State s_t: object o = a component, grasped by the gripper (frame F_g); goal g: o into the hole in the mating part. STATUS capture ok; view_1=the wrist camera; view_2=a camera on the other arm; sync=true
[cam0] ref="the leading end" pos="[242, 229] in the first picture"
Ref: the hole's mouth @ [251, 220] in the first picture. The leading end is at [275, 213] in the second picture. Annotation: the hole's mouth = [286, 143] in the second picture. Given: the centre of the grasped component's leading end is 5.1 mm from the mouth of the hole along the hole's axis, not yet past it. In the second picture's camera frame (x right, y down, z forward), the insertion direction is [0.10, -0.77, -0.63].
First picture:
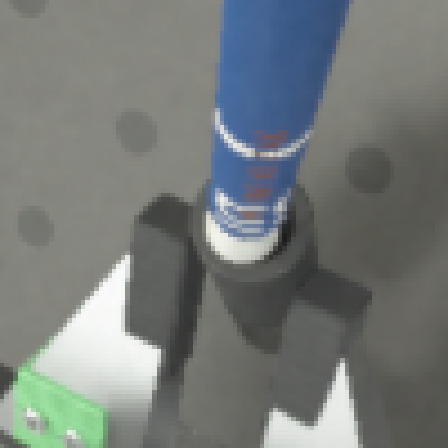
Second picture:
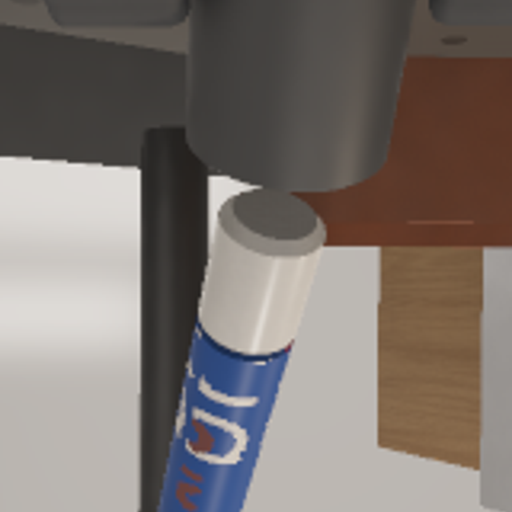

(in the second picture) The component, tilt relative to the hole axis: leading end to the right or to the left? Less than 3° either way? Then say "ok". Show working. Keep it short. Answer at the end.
Leading end at [275, 213]
30 mm back along its center line: [215, 447]
If it were straight, that would be at [248, 463]
The difference has a component of 35.0 px to the left
At about 9.66 px/mm, that's 35.0 / 9.66 = 3.6 mm
Its tail end leans asin(3.6 / 30) = 7° that way, so its leading end points to the right
Final answer: Right
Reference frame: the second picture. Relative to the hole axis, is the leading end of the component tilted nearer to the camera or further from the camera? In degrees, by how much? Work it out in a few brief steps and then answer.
Leading end at [275, 213]
30 mm back along its center line: [215, 447]
If it were straight, that would be at [248, 463]
The difference has a component of 11.1 px further from the camera
At about 7.11 px/mm, that's 11.1 / 7.11 = 1.6 mm
Its tail end leans asin(1.6 / 30) = 3° that way, so its leading end points nearer to the camera
Final answer: Nearer, 3°
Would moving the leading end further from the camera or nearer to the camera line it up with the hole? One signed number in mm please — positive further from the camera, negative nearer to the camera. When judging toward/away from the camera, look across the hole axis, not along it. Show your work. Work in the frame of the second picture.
The second picture: leading end at [275, 213], hole at [286, 143]
The first picture: leading end at [242, 229], hole at [251, 220]
Let g be the gap along the axis, d the offset away from the second picture's camera, and s the offset to the right in the second picture
s ≈ -0.3 mm
In the second picture it looks 5.6 mm out along the axis: 0.89 g - 0.45 d = 5.6
In the first picture it looks -0.7 mm out along the axis: 0.26 g + 0.71 d + 0.65 s = -0.7
Solving: g = 5.0 mm, d = -2.5 mm
Final answer: 2.5
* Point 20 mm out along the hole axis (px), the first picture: [237, 176]
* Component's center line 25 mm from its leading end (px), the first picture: [253, 172]
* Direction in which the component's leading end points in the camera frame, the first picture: [-0.10, 0.22, 0.97]
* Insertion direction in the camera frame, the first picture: [0.03, 0.23, 0.97]
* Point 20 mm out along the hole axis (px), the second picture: [266, 336]
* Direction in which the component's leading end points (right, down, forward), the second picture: [0.21, -0.72, -0.66]
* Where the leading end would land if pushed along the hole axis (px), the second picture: [280, 157]
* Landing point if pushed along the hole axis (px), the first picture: [245, 238]
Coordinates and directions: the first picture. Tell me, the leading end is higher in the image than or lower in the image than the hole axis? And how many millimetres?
Lower, 2.4 mm
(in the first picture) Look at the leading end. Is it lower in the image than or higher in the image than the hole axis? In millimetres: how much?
Lower, 2.4 mm
